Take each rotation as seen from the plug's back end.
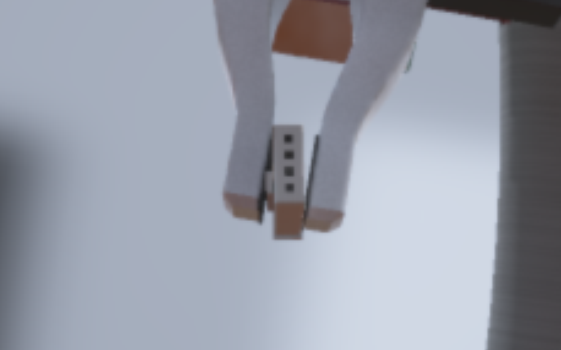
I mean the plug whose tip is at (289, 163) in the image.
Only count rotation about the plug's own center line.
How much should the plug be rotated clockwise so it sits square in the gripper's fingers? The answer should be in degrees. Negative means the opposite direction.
-11
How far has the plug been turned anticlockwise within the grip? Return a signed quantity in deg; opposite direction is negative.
-11
